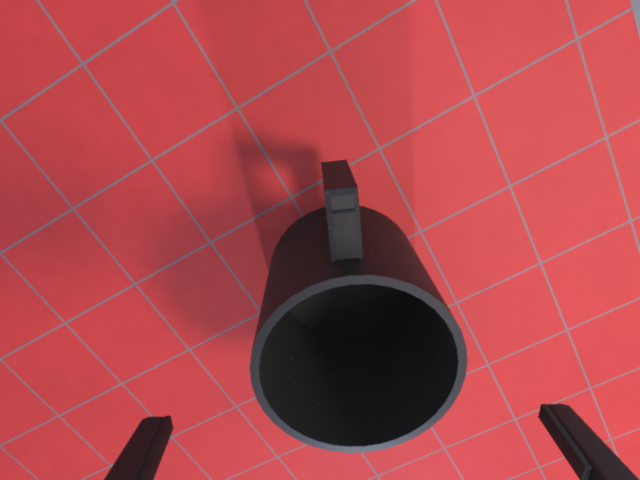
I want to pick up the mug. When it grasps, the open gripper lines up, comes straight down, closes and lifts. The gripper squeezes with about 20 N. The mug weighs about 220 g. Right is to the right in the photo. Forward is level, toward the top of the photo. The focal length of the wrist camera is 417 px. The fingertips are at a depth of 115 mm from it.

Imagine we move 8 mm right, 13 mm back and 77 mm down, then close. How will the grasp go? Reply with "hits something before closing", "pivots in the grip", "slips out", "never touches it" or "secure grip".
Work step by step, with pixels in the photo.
Open fingertips: (246, 311) and (465, 305)
Their height above the table: 49 mm
Way in: clear.
The fingers overlap it by 36 mm from their tips.
Width at the pads: 81 mm
Once gripped, the pads press on it about 10° from head-on.
Weight: about 220 g
Center of mass: (347, 295), 1 mm horizontally from the middle of where it's gripped
The pads can hold that.
Answer: secure grip
